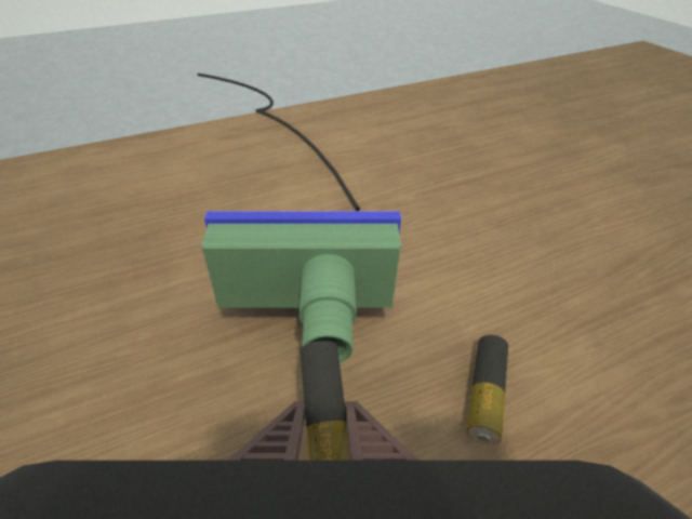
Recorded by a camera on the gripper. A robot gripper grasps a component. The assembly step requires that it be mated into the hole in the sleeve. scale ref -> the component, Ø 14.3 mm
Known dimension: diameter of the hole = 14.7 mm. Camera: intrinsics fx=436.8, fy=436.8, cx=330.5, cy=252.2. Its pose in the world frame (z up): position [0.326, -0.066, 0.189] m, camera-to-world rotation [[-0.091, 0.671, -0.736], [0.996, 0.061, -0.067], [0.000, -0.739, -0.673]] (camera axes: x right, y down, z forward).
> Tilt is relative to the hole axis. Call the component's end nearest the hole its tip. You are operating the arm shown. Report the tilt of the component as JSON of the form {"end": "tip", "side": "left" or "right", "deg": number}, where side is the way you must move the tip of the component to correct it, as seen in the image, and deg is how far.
{"end": "tip", "side": "right", "deg": 7}
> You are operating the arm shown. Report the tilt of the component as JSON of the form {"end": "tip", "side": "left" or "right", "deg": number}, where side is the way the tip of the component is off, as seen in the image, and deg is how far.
{"end": "tip", "side": "left", "deg": 7}
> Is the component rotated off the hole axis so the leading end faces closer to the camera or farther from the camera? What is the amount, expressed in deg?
Closer, 15°
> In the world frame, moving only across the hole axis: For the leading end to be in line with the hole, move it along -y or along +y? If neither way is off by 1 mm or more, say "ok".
+y
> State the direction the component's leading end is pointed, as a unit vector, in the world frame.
[-0.95, -0.20, 0.26]
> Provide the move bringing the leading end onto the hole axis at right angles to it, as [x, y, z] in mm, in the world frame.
[-0.3, 3.3, -6.0]
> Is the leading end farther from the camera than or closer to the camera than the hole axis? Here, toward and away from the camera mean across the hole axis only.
Closer
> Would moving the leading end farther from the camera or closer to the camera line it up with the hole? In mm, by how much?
Farther, 5.9 mm
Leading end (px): (318, 347)
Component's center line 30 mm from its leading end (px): (327, 430)
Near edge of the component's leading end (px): (319, 340)
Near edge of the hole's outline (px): (327, 339)
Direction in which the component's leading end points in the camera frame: [-0.12, -0.84, 0.54]
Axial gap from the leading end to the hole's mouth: 2.9 mm
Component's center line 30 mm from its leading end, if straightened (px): (316, 423)
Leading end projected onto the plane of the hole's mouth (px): (318, 341)
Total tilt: 16°
